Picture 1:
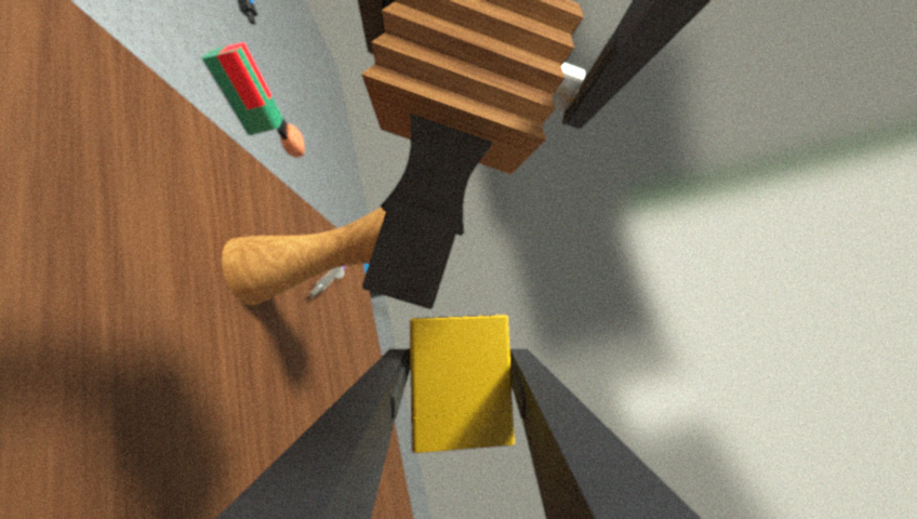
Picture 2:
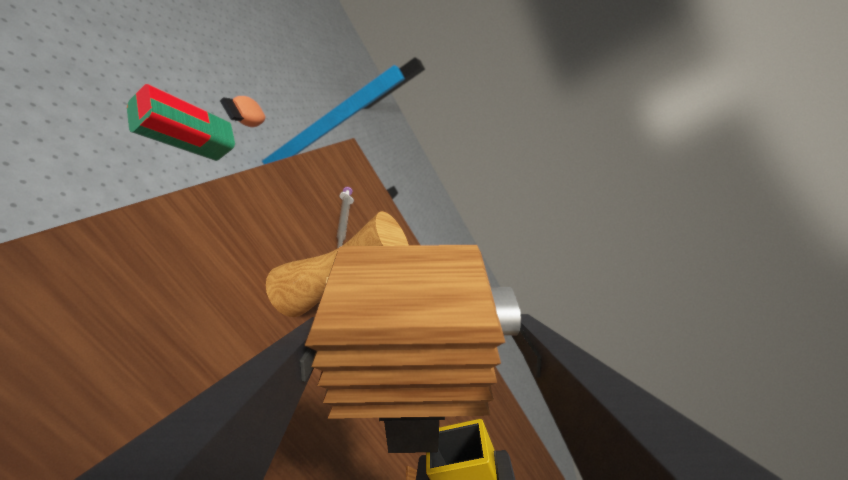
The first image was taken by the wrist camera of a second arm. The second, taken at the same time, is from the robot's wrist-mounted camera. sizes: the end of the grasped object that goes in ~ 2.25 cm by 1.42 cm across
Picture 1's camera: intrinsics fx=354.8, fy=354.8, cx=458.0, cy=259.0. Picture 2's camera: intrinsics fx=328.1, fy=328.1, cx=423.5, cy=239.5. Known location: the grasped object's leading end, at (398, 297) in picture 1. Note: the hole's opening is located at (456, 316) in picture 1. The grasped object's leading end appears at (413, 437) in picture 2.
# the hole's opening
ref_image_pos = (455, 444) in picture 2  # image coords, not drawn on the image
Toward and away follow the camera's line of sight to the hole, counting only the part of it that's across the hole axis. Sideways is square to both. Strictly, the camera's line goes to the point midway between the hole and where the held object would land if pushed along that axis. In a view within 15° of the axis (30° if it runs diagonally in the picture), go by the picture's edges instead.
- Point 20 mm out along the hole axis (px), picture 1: (454, 254)
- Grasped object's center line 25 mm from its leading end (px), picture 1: (422, 224)
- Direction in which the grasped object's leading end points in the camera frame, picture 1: [-0.30, 0.95, -0.03]
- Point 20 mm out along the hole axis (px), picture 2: (442, 417)
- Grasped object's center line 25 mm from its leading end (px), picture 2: (412, 408)
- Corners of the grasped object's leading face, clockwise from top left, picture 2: (391, 423), (435, 422), (436, 452), (389, 453)
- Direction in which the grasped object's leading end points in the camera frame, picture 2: [0.00, 0.83, 0.56]
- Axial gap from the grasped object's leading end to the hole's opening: 6.9 mm
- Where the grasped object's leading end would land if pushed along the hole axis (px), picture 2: (418, 445)
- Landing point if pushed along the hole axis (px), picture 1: (398, 318)
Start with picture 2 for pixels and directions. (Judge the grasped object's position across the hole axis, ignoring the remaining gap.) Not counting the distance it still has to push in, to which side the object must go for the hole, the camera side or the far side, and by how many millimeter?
To the camera side, 10.4 mm.
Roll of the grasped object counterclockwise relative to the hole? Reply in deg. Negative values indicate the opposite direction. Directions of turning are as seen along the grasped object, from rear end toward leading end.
0
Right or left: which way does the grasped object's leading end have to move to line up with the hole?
Right
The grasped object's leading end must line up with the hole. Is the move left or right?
Right
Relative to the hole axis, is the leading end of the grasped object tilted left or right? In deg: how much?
13° left
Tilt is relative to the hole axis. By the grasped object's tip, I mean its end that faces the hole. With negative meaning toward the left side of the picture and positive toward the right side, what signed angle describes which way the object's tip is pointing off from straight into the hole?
-13°
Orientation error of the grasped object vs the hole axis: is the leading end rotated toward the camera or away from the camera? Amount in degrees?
16° away
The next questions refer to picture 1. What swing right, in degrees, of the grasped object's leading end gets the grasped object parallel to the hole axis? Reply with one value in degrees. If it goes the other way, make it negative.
19
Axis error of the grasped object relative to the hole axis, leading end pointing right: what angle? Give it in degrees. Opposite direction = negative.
-19
